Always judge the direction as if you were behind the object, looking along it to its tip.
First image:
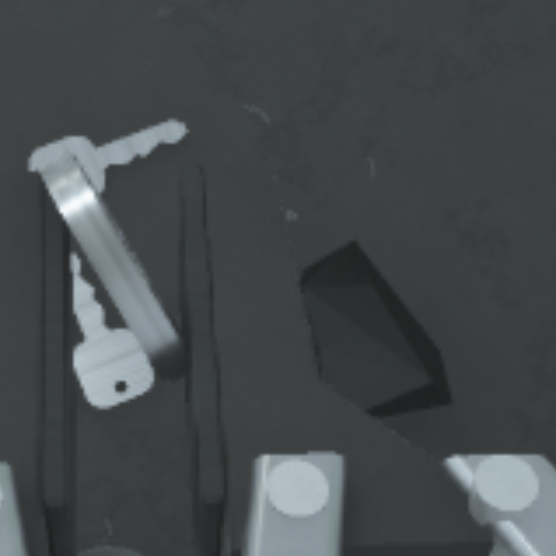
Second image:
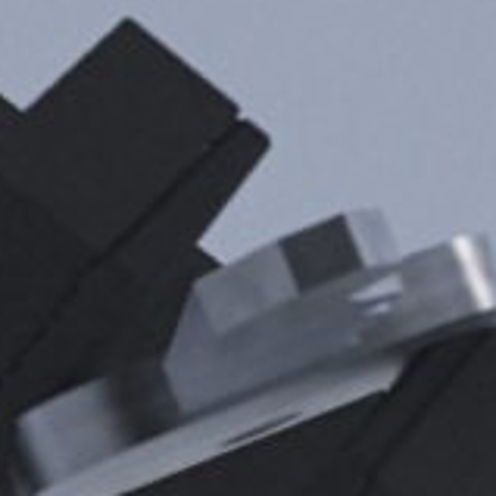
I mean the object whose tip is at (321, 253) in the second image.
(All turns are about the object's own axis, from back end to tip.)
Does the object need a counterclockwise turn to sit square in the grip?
no
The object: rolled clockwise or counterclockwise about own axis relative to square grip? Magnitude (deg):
counterclockwise, 29°
